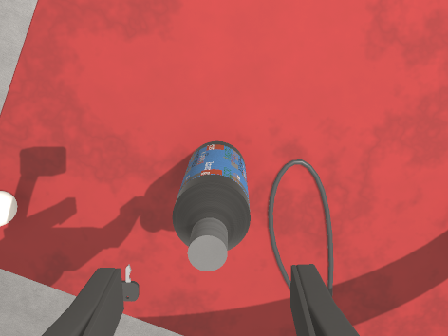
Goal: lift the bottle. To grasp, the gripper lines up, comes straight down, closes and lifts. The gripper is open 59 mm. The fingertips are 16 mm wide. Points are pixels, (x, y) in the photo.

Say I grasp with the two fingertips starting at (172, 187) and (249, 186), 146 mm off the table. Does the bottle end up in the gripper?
No
